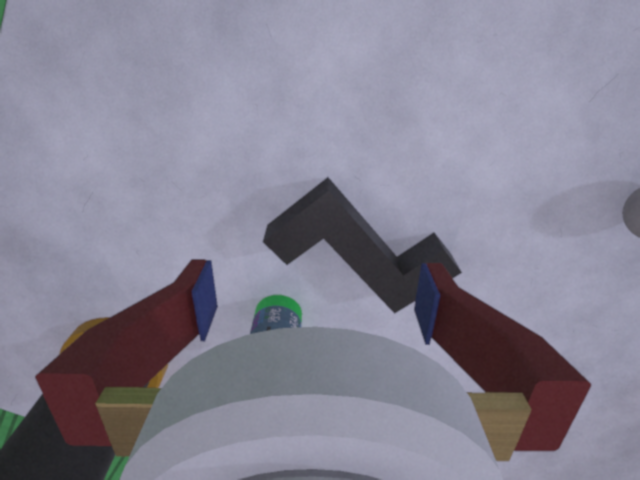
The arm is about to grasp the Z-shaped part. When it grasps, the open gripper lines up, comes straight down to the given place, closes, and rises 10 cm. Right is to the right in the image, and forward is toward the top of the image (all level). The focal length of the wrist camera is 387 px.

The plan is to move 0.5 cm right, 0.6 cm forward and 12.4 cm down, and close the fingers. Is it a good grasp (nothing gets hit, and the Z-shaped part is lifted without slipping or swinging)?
No.
